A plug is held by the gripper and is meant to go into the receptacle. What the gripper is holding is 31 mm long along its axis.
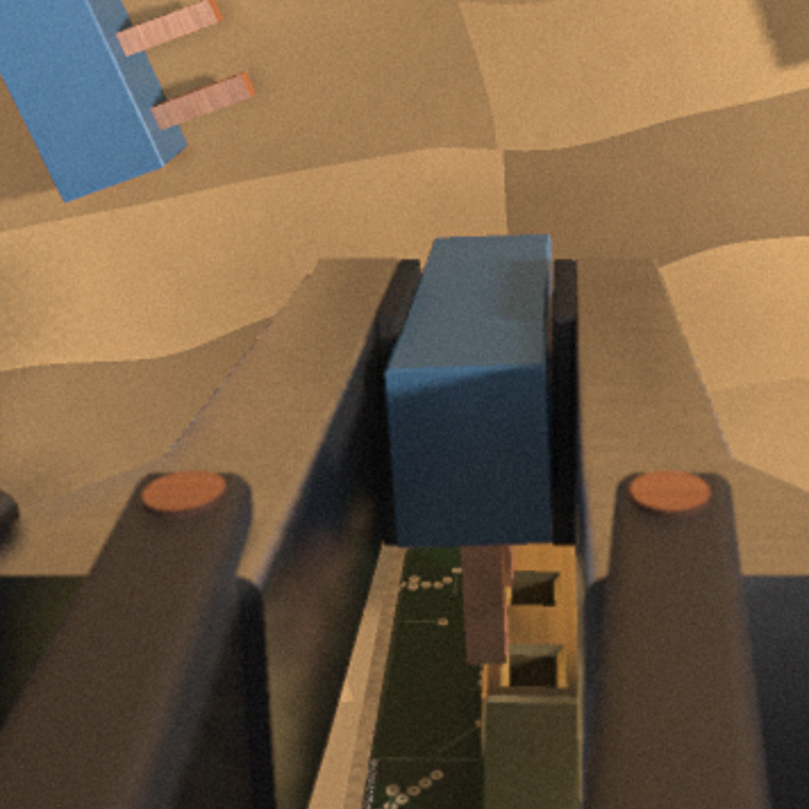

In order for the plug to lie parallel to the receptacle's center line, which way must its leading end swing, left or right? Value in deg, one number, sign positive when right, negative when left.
-5
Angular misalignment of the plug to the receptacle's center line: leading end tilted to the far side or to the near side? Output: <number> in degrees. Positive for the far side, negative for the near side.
-1
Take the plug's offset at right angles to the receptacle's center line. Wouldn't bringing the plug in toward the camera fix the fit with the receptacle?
No
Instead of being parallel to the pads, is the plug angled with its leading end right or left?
Right
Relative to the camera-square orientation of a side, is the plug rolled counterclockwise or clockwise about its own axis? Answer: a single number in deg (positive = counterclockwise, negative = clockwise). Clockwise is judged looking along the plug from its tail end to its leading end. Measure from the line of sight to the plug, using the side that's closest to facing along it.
-5
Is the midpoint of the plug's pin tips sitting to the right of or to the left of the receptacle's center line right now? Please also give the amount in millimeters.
Left, 3.9 mm
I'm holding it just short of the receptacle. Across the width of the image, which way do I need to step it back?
To the right.
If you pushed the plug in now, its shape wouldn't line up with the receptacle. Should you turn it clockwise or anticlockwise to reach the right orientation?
Turn it anticlockwise.
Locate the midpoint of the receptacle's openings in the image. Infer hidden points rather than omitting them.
(533, 588)
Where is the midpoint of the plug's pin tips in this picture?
(495, 577)
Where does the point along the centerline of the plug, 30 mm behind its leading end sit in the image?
(481, 300)
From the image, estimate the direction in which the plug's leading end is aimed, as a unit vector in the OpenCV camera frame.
[0.03, 0.97, 0.23]
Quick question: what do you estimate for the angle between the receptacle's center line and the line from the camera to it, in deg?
55°
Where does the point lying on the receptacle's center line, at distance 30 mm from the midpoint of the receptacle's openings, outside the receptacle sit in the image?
(546, 319)
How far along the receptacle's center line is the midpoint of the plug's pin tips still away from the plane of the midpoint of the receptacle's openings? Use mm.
2.1 mm
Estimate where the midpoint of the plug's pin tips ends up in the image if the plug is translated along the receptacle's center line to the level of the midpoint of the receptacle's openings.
(494, 595)
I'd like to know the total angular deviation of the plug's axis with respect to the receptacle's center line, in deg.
5°
